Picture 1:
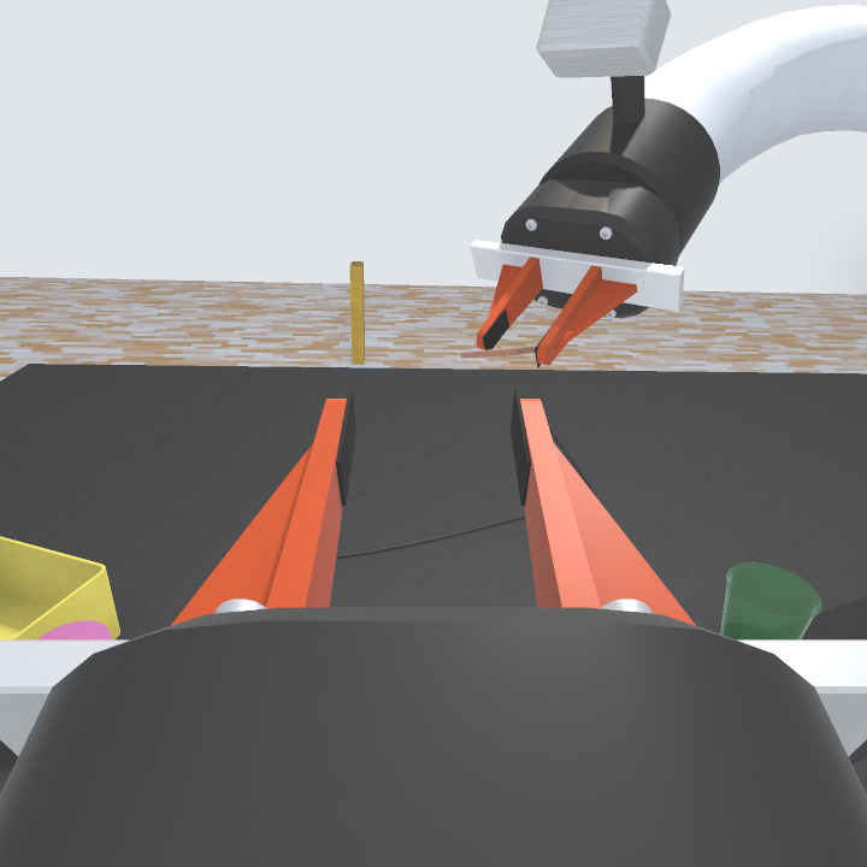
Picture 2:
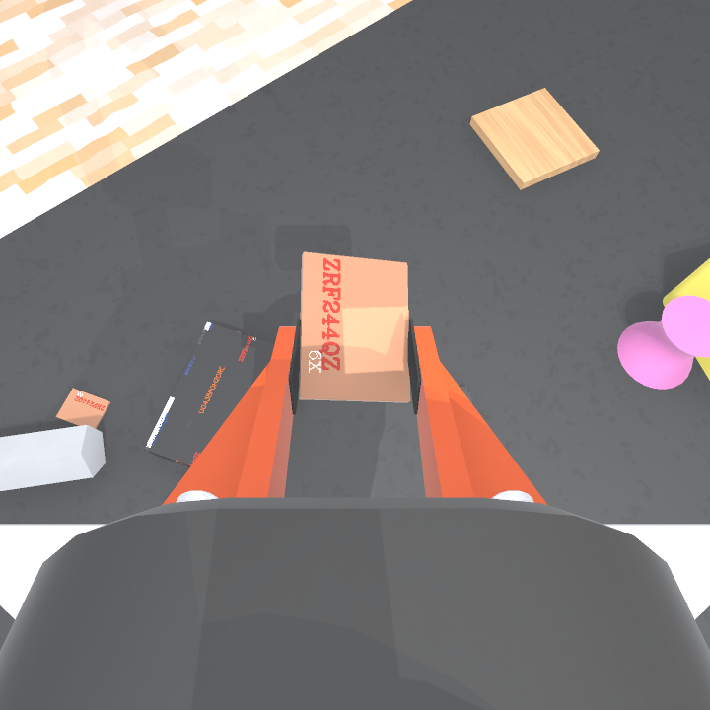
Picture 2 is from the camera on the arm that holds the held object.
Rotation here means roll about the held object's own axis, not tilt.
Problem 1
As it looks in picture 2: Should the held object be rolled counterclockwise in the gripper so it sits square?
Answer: yes
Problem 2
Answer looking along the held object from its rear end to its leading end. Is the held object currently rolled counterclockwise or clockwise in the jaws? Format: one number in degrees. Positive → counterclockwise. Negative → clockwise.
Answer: -15
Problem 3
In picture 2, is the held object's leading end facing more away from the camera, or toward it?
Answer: away
